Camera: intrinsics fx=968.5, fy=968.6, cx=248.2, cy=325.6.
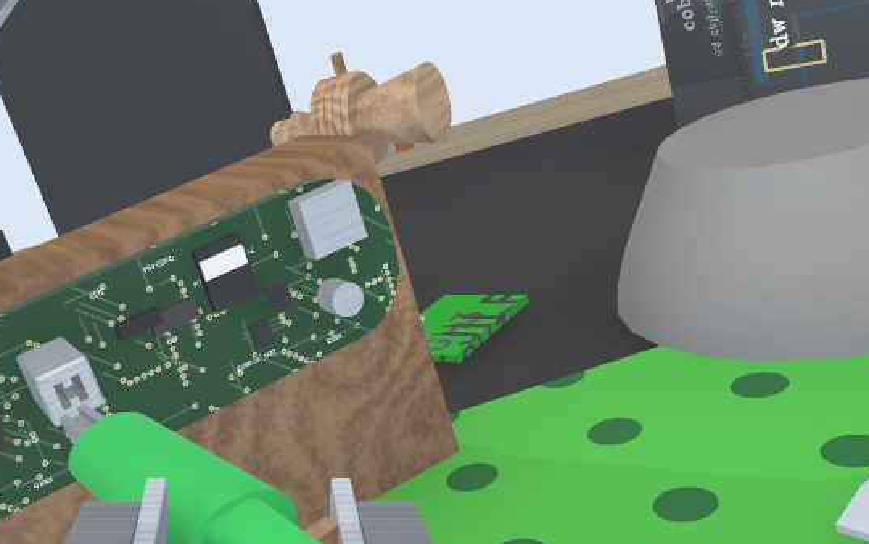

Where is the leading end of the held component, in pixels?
(77, 422)
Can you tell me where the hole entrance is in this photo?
(71, 392)
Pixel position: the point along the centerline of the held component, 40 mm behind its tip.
(211, 517)
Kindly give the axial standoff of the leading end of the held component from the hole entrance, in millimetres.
12.1 mm
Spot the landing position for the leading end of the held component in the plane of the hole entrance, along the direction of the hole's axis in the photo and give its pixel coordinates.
(56, 398)
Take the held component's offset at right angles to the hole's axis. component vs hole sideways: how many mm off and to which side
2.0 mm, left
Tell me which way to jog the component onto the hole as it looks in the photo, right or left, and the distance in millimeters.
Right, 2.0 millimeters
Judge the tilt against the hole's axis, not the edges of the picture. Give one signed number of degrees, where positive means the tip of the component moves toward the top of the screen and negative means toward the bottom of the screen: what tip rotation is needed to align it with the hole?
3
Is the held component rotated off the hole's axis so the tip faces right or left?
Left
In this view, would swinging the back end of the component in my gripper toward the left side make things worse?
No
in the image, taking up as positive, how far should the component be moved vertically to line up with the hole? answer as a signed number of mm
+0.7 mm
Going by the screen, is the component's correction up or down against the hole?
The correction is up on the screen.
